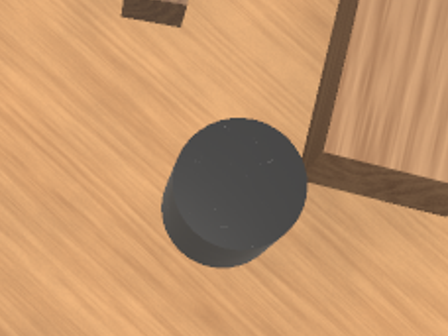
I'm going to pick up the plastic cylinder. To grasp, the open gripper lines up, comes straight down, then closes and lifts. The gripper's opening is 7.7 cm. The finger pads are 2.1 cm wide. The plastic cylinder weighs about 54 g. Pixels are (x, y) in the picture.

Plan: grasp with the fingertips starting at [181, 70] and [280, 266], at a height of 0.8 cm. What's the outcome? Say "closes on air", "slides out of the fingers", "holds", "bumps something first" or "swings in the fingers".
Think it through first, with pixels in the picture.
Way in: clear.
The fingers overlap it by 3.4 cm from their tips.
Width at the pads: 4.2 cm
Once gripped, the pads press on it head-on.
Weight: about 54 g
Center of mass: [230, 196], 0.8 cm horizontally from the middle of where it's gripped
The pads can hold that.
Answer: holds
